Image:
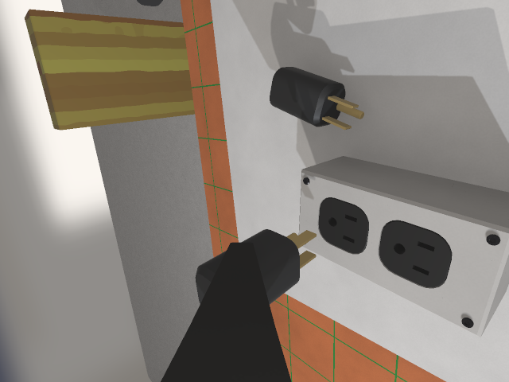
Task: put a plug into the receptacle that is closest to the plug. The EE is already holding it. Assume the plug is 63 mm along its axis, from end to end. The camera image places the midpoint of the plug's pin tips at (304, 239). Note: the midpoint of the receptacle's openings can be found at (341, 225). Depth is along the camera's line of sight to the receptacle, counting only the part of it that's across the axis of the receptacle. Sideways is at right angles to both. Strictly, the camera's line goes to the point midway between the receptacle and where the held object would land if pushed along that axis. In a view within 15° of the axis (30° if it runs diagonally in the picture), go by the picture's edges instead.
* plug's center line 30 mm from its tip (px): (265, 265)
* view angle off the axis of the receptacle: 40°
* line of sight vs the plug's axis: 47°
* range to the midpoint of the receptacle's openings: 17.9 cm
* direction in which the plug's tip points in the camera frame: [0.71, -0.31, 0.63]
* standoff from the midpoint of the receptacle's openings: 19 mm
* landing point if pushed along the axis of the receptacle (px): (325, 228)
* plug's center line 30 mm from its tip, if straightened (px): (263, 261)
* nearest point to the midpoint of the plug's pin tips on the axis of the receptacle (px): (320, 237)
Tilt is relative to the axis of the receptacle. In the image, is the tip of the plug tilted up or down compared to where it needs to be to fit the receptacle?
up
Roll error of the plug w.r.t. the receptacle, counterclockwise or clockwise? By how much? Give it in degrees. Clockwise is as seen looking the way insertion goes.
counterclockwise, 1°
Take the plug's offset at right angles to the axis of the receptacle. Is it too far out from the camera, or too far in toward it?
Too far out from the camera, 11 mm.
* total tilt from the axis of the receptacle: 4°
